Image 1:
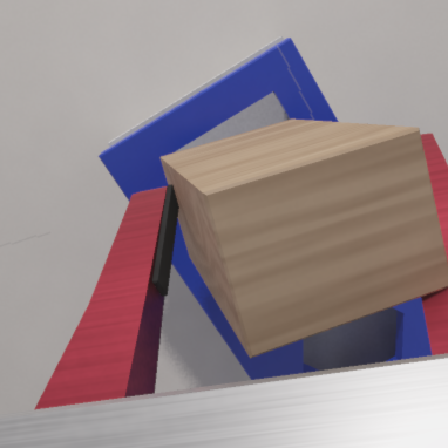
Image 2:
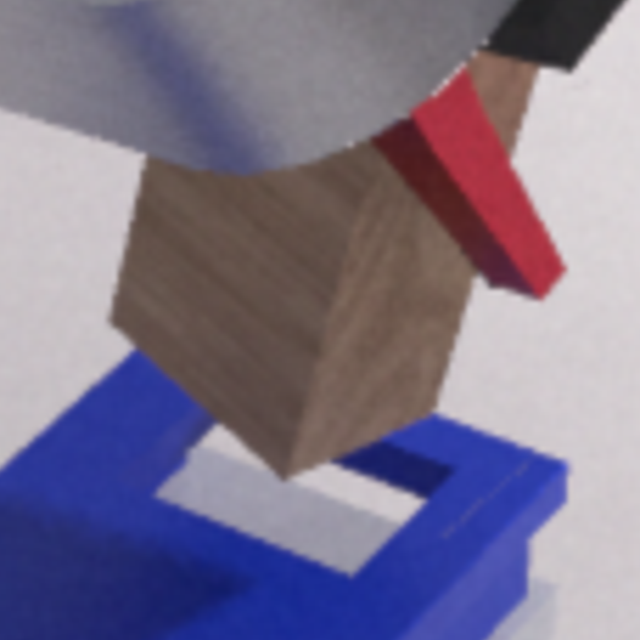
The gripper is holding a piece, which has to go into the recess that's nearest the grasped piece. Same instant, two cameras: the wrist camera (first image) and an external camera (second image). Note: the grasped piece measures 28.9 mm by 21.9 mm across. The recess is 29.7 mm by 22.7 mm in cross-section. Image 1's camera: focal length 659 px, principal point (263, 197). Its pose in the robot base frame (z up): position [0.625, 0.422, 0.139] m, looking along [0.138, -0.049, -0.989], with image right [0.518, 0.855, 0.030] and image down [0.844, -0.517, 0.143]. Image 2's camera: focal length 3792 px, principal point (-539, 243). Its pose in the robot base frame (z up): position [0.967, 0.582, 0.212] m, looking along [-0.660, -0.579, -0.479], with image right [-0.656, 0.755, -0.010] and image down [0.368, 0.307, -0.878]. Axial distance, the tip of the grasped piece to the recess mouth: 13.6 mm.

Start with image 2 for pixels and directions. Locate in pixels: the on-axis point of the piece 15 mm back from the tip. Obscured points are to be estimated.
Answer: (296, 264)
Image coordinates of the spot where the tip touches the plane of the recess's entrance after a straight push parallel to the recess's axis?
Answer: (264, 470)
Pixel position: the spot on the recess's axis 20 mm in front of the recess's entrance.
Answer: (291, 325)
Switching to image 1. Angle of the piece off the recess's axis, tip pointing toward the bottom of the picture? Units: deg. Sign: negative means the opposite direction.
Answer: 5.7
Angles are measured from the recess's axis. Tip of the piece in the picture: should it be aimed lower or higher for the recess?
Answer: higher
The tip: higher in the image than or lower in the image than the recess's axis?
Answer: Lower
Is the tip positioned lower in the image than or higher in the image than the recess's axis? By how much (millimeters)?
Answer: Lower, 1.7 mm
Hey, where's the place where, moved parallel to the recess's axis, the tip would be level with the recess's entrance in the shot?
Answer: (237, 174)
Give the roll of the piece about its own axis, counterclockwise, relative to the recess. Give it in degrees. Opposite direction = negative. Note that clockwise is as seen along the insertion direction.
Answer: -16.7
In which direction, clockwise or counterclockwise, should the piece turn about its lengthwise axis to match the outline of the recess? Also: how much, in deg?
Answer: Counterclockwise, 16.7°
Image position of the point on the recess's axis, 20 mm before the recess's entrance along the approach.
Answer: (249, 186)
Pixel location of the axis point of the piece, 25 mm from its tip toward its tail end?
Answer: (269, 204)
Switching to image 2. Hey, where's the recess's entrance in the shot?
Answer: (285, 474)
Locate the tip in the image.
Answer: (268, 369)
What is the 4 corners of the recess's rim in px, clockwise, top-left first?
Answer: (114, 479), (222, 379), (456, 468), (352, 575)
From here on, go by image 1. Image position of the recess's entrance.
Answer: (244, 167)
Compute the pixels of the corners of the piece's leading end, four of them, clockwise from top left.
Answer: (159, 156), (291, 119), (315, 215), (189, 256)
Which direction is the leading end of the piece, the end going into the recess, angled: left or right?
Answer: left
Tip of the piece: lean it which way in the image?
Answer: Right
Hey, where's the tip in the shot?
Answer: (240, 187)
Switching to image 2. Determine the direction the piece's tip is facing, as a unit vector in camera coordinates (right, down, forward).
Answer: [-0.06, 0.76, 0.64]
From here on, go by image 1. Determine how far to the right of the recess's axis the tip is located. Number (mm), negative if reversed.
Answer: -1.6
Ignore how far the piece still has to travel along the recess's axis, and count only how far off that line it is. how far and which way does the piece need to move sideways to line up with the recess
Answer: 1.6 mm right
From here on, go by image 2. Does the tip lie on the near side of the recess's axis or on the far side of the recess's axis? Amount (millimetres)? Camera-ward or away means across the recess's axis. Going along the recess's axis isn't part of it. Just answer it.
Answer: Far side, 0.5 mm
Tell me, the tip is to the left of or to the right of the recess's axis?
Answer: Left
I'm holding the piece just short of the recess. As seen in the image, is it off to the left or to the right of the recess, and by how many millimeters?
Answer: To the left, 2.2 mm
